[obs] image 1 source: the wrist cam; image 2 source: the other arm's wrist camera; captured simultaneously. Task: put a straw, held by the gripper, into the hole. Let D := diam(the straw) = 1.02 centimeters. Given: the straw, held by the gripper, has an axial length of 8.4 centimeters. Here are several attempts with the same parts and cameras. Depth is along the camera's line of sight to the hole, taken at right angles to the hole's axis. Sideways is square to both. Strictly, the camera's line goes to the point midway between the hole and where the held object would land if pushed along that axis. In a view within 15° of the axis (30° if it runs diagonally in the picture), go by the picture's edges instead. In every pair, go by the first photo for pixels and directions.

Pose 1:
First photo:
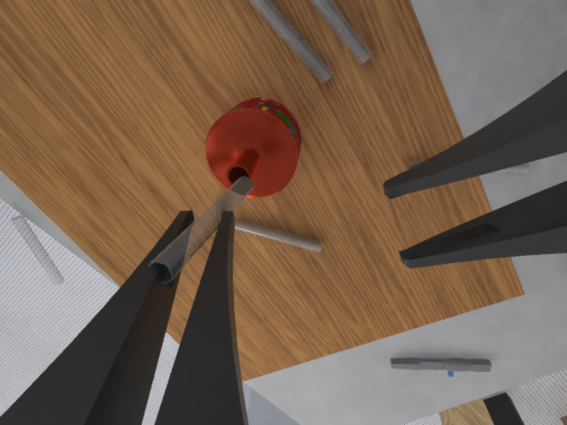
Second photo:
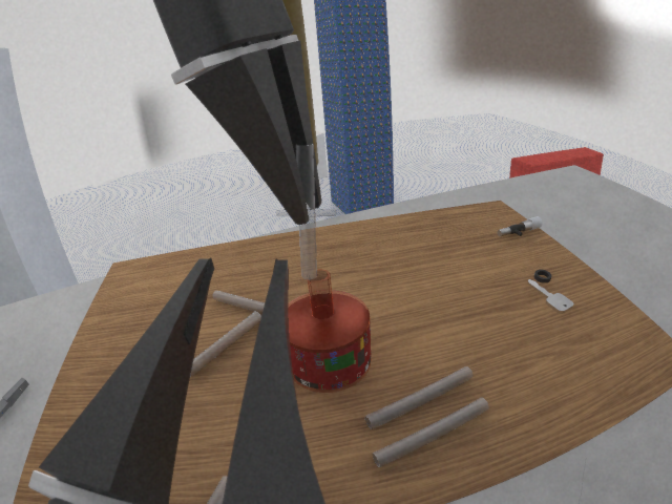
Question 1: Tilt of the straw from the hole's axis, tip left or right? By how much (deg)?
8° right
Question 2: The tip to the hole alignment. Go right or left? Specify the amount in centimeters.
0.60 cm left
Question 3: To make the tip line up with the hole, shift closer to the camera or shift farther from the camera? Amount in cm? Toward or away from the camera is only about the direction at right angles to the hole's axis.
0.14 cm closer
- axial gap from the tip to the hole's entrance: 0.15 cm

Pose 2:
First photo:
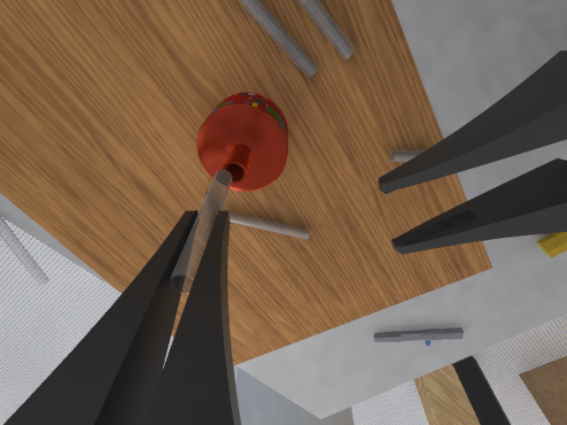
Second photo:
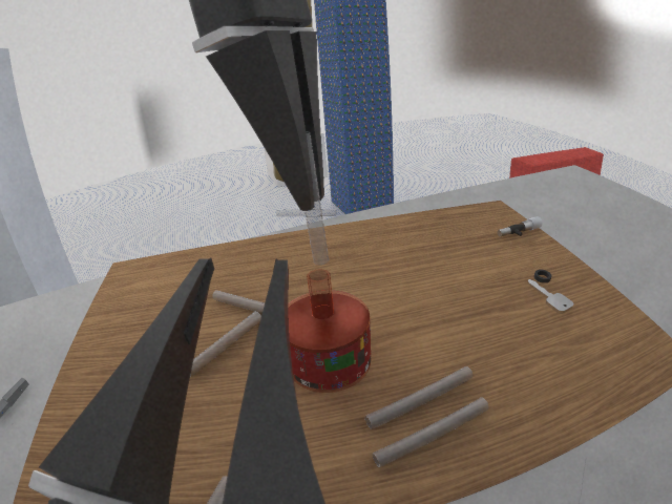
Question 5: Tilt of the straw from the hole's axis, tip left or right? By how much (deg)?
1° left
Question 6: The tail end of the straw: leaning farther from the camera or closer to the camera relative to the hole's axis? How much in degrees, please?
2° farther
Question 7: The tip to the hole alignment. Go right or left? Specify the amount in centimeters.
0.49 cm right
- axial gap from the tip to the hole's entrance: 0.82 cm

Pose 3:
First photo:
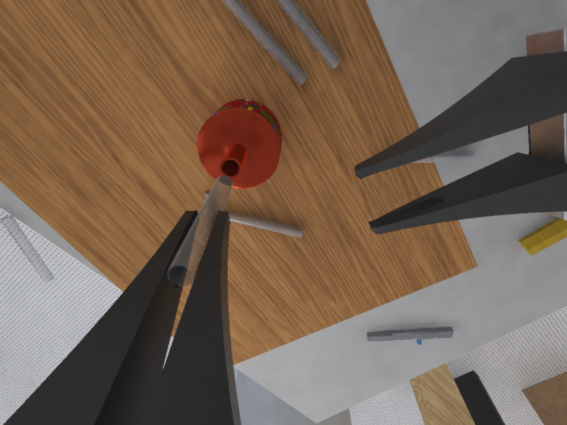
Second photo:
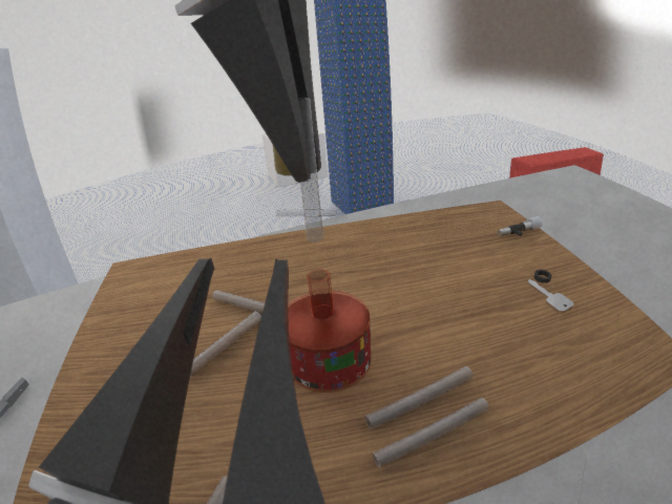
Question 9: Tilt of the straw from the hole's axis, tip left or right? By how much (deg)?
0°
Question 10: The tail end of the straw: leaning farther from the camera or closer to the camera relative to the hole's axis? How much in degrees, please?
0°
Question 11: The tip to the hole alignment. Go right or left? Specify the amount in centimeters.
0.06 cm left
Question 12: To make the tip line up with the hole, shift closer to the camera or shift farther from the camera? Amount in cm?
0.21 cm farther
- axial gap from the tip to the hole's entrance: 2.86 cm

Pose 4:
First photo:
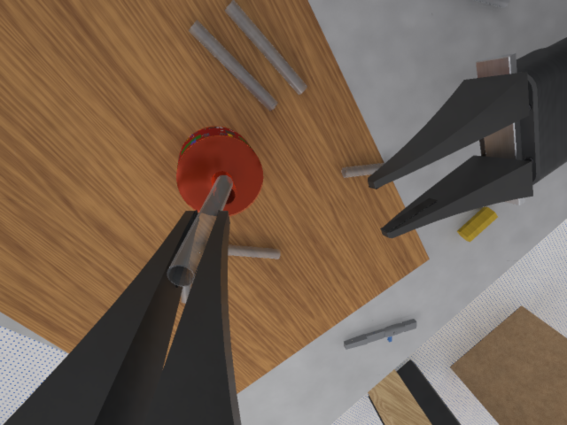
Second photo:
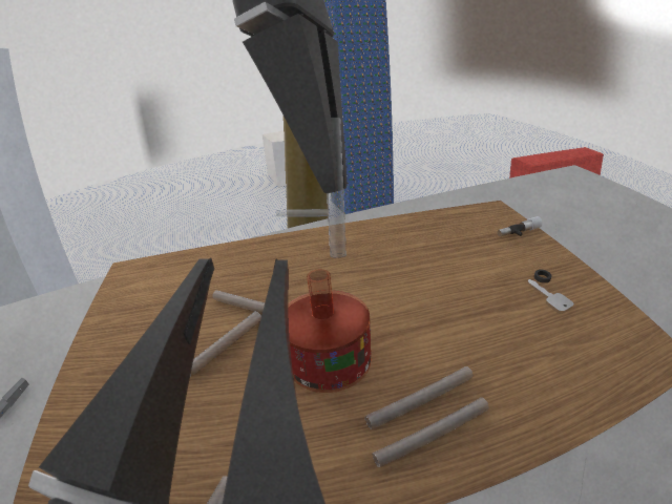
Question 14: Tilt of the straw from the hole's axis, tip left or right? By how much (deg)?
17° right
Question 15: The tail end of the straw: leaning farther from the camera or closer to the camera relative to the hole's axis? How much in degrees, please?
2° farther
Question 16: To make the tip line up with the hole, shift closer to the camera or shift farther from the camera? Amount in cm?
1.45 cm farther
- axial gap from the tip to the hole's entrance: 1.62 cm

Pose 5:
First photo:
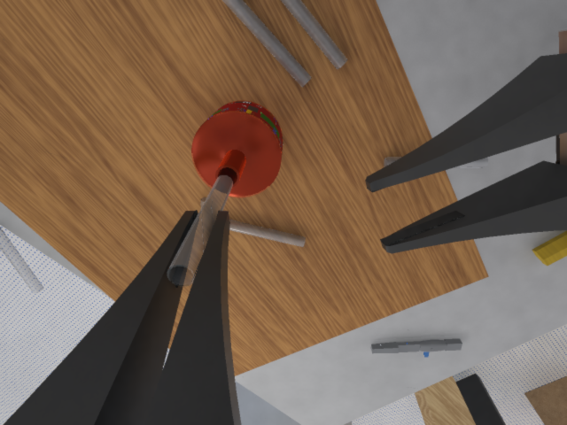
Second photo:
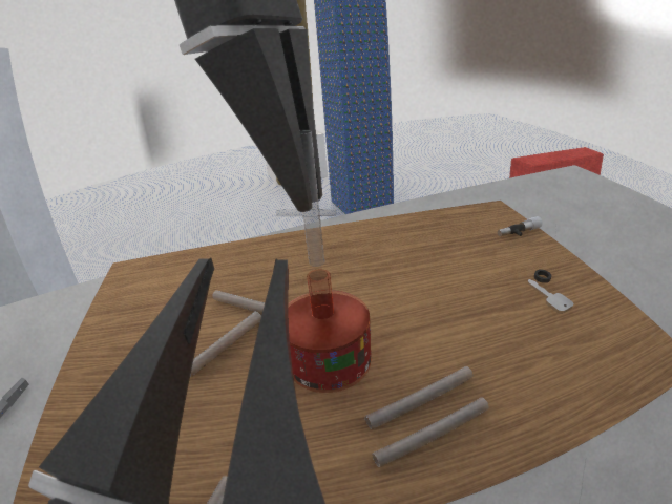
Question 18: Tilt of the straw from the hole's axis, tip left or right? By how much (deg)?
0°
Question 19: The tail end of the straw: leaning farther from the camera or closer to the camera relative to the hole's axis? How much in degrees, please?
0°
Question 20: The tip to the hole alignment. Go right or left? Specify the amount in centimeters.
0.00 cm
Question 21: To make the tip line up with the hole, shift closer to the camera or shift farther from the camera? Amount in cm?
0.00 cm
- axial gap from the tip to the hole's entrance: 0.99 cm

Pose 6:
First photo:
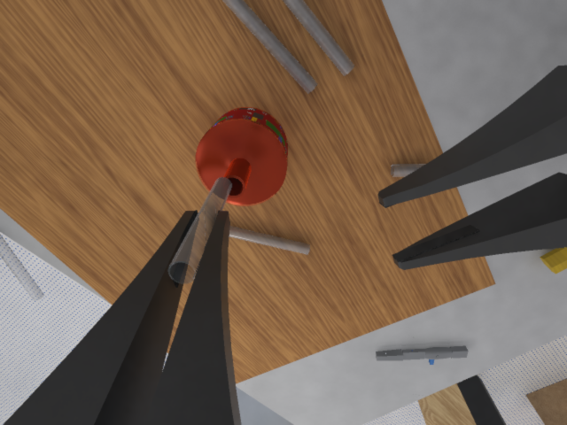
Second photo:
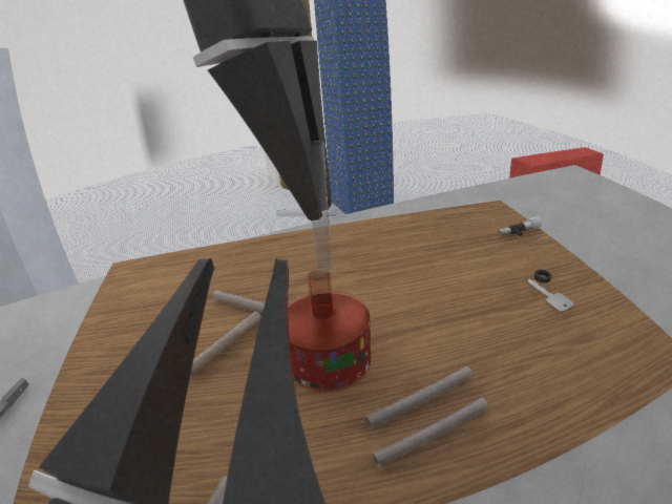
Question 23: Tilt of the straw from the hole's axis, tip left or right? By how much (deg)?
0°
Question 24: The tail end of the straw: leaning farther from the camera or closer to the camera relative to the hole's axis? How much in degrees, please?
2° closer
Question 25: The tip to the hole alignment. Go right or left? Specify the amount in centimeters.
0.57 cm right
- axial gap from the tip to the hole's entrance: 0.28 cm
